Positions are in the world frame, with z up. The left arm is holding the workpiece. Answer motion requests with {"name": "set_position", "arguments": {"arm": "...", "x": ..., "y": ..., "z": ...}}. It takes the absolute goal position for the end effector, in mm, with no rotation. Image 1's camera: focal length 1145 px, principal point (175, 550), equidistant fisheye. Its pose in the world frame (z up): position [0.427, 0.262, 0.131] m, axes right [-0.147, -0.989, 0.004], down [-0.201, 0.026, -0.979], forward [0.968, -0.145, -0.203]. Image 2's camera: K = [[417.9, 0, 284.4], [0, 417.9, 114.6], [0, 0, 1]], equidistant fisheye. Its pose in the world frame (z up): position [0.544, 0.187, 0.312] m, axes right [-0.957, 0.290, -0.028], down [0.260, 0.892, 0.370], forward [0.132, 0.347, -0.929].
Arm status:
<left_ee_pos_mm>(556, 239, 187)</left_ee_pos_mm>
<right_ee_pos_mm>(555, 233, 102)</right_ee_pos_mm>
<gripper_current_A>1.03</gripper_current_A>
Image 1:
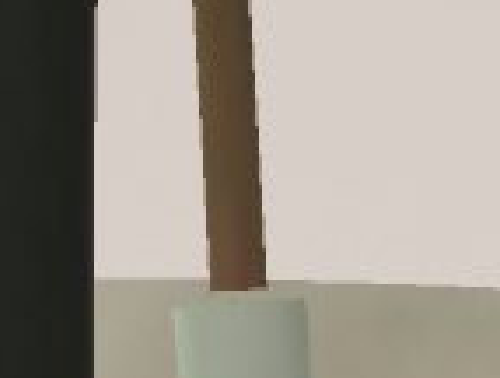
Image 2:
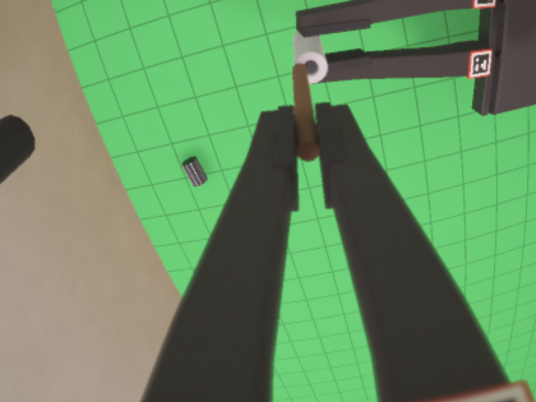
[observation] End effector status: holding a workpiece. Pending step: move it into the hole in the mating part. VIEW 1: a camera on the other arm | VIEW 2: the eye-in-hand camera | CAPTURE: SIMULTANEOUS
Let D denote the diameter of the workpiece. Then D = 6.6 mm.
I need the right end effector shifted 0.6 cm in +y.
{"name": "set_position", "arguments": {"arm": "right", "x": 555, "y": 239, "z": 102}}

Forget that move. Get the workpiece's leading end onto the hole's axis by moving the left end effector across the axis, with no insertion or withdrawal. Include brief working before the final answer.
Now at (556, 239, 187)
Move by (-5, 1, 0)
x: 556 - 5 = 551
y: 239 + 1 = 240
z: 187 + 0 = 187
Answer: {"name": "set_position", "arguments": {"arm": "left", "x": 551, "y": 240, "z": 187}}
